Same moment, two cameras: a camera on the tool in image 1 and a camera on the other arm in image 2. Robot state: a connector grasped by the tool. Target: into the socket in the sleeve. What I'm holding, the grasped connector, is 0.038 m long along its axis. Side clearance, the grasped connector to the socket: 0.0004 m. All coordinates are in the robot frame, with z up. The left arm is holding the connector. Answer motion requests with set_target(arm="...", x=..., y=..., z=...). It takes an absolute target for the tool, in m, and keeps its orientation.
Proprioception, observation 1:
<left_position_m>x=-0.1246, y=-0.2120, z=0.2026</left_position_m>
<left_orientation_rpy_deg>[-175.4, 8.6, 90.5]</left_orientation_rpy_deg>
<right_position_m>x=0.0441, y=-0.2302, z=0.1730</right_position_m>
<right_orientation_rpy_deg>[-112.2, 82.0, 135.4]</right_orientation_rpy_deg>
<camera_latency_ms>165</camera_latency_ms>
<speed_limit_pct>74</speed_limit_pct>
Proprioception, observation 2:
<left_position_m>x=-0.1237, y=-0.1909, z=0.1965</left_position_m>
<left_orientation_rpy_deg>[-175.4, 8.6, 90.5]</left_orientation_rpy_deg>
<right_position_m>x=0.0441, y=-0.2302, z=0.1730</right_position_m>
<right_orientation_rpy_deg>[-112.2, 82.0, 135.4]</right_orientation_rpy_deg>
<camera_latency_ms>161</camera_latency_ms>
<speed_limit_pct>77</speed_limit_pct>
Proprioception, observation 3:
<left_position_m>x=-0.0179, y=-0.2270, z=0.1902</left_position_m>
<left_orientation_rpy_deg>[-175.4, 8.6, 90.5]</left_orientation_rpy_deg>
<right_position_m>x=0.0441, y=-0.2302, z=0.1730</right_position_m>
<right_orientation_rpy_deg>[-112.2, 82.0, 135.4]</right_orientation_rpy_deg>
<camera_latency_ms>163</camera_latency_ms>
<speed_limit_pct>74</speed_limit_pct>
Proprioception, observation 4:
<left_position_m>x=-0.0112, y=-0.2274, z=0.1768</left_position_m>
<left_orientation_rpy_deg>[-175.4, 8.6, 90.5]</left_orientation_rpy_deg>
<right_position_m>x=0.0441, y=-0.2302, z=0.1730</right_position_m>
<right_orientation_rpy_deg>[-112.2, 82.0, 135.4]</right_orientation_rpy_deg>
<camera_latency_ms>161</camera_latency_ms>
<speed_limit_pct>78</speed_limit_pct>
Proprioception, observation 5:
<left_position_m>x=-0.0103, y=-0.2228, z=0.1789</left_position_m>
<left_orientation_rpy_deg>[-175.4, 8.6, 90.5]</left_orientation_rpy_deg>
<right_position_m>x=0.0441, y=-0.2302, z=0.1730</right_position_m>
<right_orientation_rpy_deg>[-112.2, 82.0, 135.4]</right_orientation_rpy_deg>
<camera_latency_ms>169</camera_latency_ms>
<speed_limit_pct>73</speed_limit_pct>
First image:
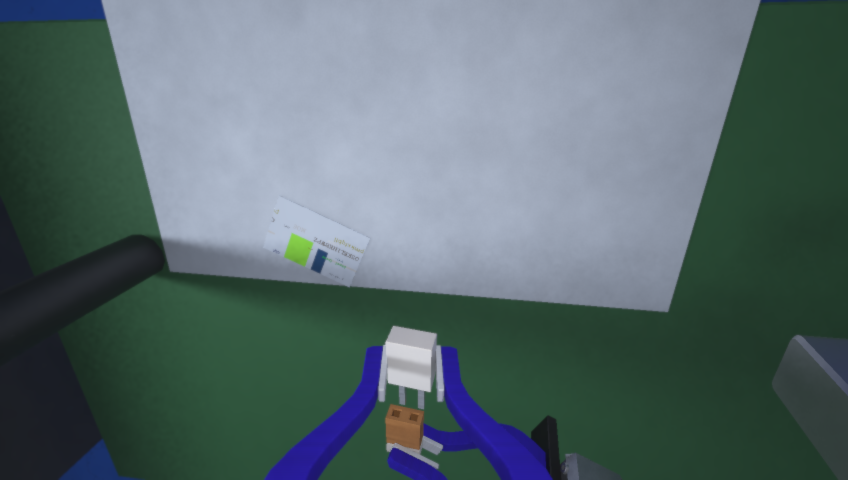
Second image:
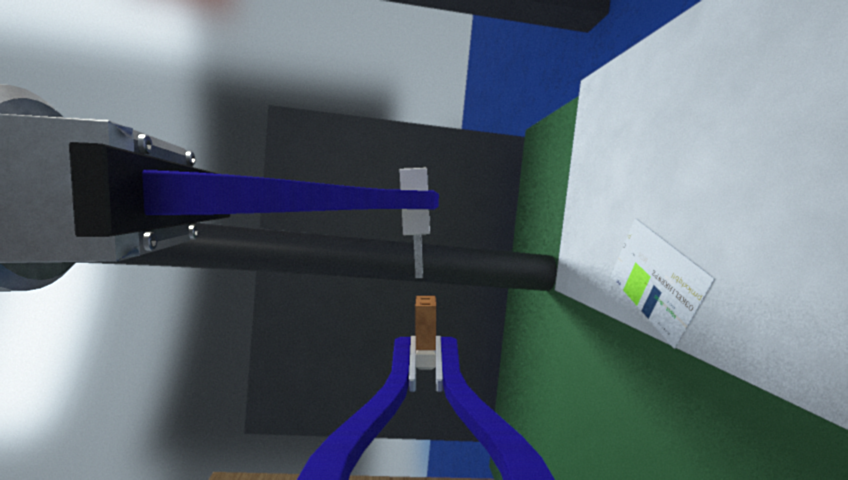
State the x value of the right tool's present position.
0.0441
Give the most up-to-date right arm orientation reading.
[-112.2, 82.0, 135.4]
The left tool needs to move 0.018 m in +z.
set_target(arm="left", x=-0.0103, y=-0.2228, z=0.1969)
